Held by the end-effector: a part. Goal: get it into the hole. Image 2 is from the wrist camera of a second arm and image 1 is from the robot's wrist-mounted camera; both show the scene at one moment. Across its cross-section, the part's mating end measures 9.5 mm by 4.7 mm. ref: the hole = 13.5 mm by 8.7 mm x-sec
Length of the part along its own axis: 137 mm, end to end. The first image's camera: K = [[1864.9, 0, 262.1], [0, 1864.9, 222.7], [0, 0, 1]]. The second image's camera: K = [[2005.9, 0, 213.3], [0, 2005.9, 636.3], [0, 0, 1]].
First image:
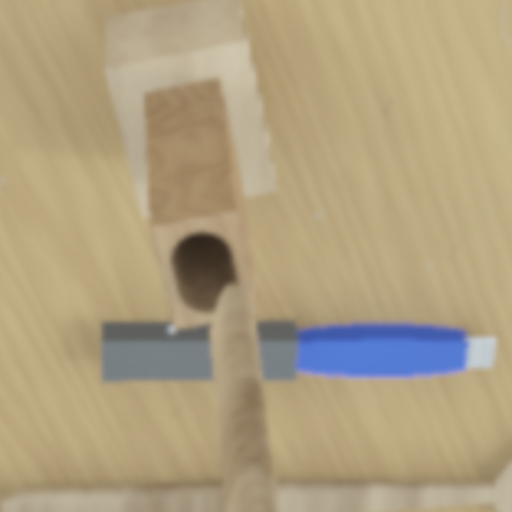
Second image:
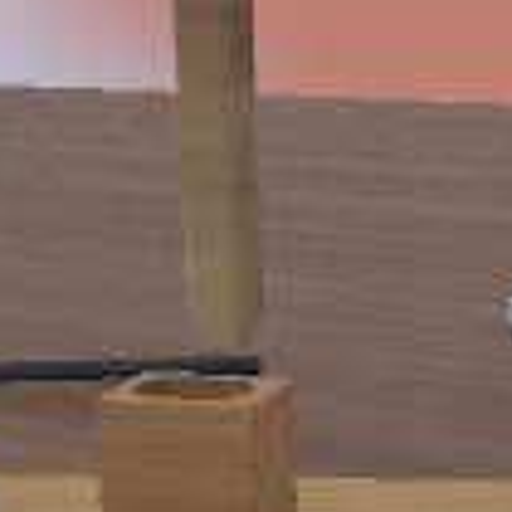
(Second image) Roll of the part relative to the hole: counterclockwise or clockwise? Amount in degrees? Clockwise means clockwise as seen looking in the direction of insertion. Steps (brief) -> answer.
Across its leading end, its midline runs from [217, 345] to [237, 340]
Matched to the hole, that would run from [222, 346] to [232, 340]
So it's rolled about 25° clockwise
Answer: 25° clockwise

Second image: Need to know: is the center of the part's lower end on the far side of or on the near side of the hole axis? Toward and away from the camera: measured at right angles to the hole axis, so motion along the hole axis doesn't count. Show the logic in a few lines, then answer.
The second image: leading end at [227, 343], hole at [194, 388]
The first image: leading end at [229, 301], hole at [205, 272]
Let g be the gap along the axis, d the offset away from the second image's camera, and s the offset to the right in the second image
s ≈ 3.7 mm
In the second image it looks 4.5 mm out along the axis: 0.97 g + 0.24 d = 4.5
In the first image it looks 3.1 mm across the axis (right is positive): 0.86 d + 0.51 s = 3.1
Solving: g = 4.3 mm, d = 1.4 mm
Answer: far side

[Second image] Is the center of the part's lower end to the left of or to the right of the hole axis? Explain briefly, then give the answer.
Leading end at [227, 343], hole at [194, 388]
Gap along the axis ≈ 4.3 mm
Pushed straight in, it lands at [229, 383]
Its miss has a component of 35.6 px right
Scale that way ≈ 9.58 px/mm
Offset = 35.6 / 9.58 = 3.7 mm
Answer: right

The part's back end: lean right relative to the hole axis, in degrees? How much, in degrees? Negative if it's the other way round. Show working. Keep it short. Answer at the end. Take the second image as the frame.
Leading end at [227, 343]
20 mm back along its center line: [218, 146]
If it were straight, that would be at [218, 146]
The difference has a component of 0.0 px right
At about 9.96 px/mm, that's 0.0 / 9.96 = 0.0 mm
Its back end leans asin(0.0 / 20) = 0° that way
Answer: 0

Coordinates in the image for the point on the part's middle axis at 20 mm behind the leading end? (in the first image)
[238, 381]

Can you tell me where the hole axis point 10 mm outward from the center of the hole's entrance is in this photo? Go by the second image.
[189, 292]

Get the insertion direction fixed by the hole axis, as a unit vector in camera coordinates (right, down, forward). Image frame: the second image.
[0.05, 0.93, 0.35]

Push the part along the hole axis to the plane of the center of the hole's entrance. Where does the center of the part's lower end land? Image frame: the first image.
[228, 285]
